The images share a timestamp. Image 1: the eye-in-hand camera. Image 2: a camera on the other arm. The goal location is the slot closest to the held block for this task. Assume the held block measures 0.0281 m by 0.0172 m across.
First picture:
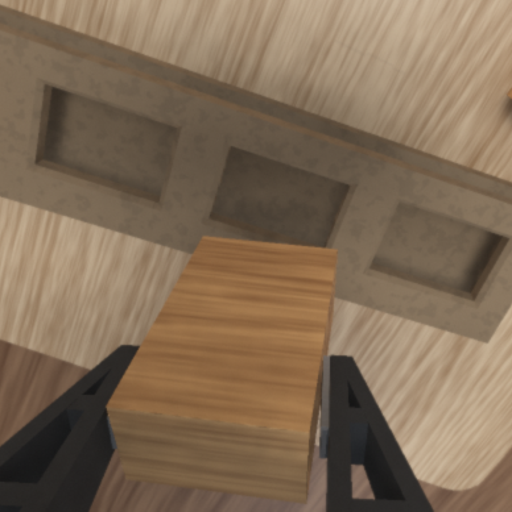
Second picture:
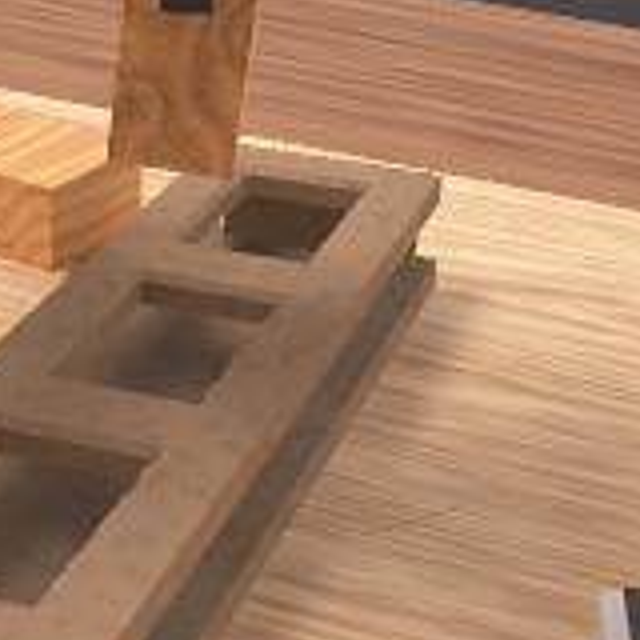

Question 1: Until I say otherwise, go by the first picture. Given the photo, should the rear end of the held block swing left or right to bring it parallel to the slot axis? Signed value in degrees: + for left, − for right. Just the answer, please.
-4
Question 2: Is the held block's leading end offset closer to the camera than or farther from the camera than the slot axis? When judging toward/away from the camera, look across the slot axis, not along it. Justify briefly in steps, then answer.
The first picture: leading end at [270, 275], slot at [278, 204]
The second picture: leading end at [180, 126], slot at [165, 330]
Let g be the gap along the axis, d the offset away from the first picture's camera, and s the offset to the right in the first picture
s ≈ 2.1 mm
In the first picture it looks 15.1 mm out along the axis: 0.43 g + 0.9 d - 0.02 s = 15.1
In the second picture it looks 29.1 mm out along the axis: 0.88 g - 0.14 d + 0.44 s = 29.1
Solving: g = 32.2 mm, d = 1.4 mm
Final answer: farther
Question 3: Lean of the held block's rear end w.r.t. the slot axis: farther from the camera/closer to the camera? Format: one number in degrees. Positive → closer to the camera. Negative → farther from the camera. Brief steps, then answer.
If it were straight, the held block would be seen about 34° from end-on
It's seen about 41° from end-on
Its rear end leans 41 - 34 = 7° farther from the camera, so its leading end points closer to the camera
Final answer: -7
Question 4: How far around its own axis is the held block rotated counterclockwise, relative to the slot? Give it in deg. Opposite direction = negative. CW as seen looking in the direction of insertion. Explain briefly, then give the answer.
Across its leading end, its midline runs from [206, 268] to [335, 281]
Matched to the slot, that would run from [207, 253] to [332, 295]
So it's rolled about 17° counterclockwise
Final answer: +17
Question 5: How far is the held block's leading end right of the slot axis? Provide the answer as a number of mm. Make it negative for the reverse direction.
+2.1
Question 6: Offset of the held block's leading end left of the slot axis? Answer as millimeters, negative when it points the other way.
-2.1
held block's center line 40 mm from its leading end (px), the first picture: [213, 448]
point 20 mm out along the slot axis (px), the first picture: [269, 240]
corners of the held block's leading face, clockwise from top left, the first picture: [203, 235], [337, 249], [333, 312], [209, 298]
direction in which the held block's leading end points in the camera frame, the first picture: [0.11, -0.50, 0.86]
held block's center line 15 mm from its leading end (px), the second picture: [192, 31]
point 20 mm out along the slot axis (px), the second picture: [166, 207]
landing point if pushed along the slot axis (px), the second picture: [178, 325]
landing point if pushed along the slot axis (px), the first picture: [284, 210]
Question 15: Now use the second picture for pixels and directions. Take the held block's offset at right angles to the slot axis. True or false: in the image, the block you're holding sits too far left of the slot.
False
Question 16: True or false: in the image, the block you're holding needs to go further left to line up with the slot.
True
